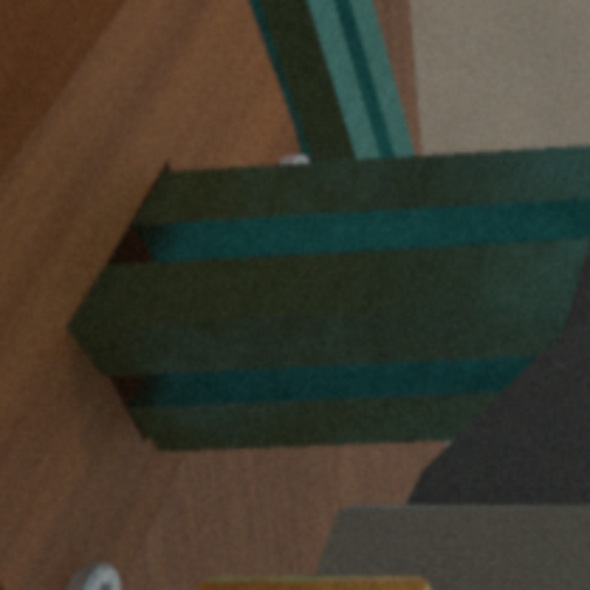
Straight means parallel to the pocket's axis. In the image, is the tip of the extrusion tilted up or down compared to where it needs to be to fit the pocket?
down

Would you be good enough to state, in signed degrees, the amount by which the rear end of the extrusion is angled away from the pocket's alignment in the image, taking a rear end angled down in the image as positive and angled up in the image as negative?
-3°

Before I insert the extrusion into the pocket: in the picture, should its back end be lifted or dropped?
Dropped

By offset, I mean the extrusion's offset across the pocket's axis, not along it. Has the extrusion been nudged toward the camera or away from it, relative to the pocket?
Toward it

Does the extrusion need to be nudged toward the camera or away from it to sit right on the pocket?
Away from it

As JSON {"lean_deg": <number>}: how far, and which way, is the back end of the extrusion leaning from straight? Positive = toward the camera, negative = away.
{"lean_deg": 7}

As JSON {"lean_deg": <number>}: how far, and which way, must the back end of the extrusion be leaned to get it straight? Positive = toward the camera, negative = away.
{"lean_deg": -7}

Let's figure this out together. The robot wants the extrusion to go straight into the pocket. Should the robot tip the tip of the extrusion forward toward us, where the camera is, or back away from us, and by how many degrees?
Forward toward us, 7 degrees.

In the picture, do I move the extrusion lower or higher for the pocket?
Move it higher in the picture.
